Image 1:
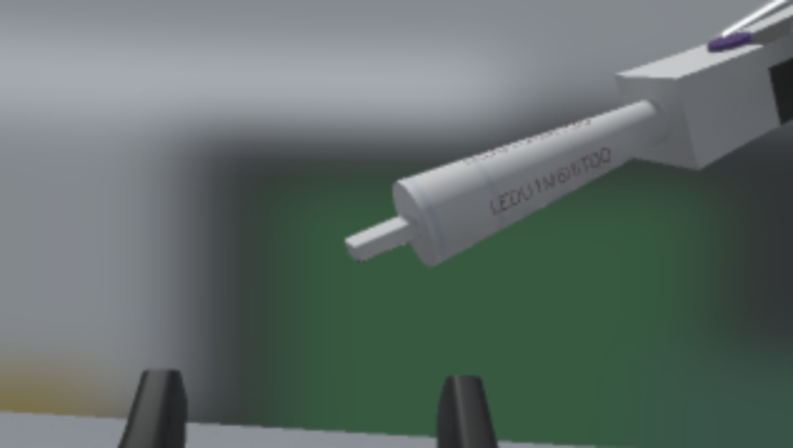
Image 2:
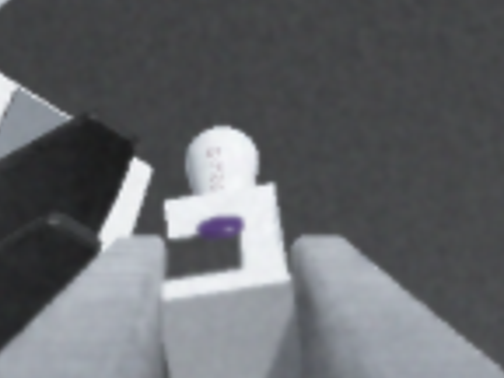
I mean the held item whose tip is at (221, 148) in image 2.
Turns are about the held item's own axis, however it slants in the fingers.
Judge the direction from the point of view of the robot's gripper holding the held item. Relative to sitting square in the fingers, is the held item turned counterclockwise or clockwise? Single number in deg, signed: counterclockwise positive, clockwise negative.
10
